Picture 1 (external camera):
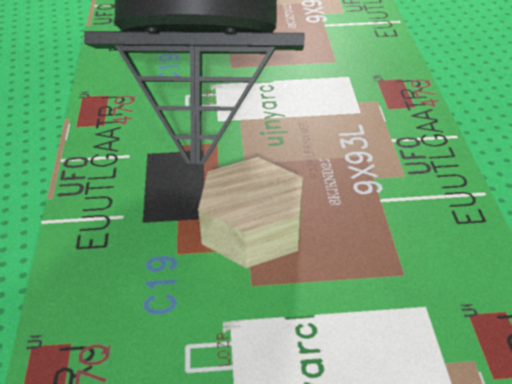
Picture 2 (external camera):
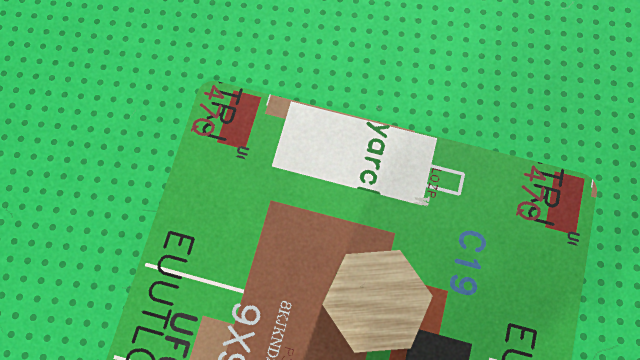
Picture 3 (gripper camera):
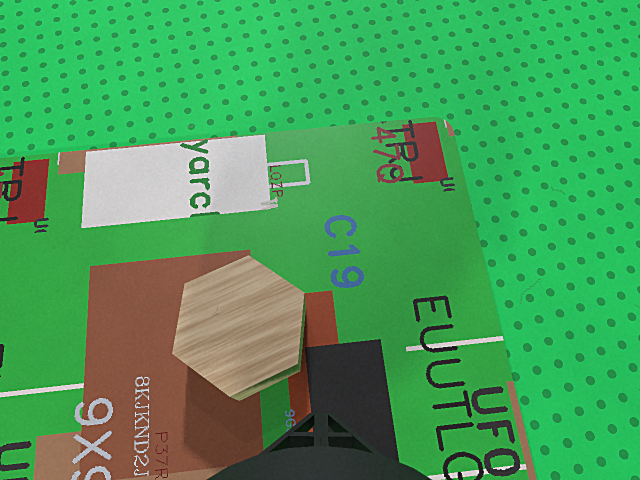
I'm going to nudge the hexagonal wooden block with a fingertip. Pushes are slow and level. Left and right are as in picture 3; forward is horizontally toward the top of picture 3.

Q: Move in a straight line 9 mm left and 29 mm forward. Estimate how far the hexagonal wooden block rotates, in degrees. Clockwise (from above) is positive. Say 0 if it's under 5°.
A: -20

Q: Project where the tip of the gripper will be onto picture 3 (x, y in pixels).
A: (296, 331)

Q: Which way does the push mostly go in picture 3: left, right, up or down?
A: up

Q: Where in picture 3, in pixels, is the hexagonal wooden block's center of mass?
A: (243, 328)

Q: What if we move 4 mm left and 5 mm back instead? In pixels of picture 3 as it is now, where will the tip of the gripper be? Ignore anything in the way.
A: (308, 435)

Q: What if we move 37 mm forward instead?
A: (321, 309)
